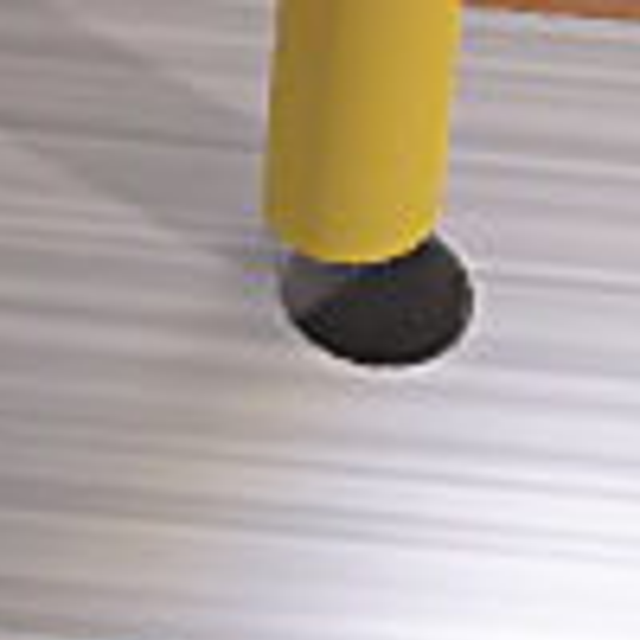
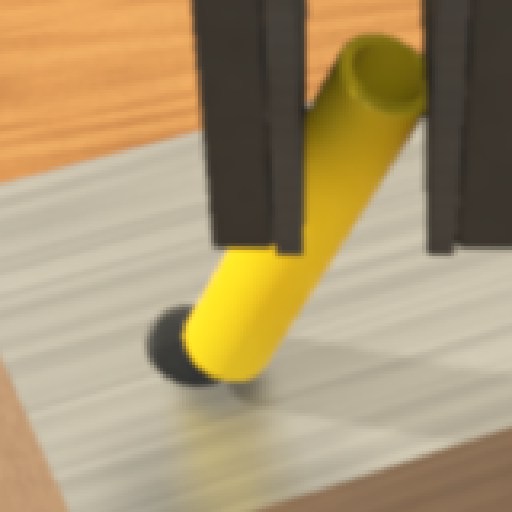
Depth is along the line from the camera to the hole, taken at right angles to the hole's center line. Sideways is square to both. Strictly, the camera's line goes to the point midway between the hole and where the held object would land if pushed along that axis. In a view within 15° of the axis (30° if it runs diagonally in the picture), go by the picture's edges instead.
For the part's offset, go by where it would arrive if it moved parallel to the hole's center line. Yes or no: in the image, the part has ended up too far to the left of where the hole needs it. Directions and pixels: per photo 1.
Yes
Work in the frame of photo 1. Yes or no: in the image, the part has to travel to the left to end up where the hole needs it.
No
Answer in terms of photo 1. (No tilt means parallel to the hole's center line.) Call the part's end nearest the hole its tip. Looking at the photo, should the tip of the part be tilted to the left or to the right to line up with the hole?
To the left.
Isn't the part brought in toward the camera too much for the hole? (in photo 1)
No
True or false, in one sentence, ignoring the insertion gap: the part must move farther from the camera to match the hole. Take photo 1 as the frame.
False, it must not move farther from the camera.
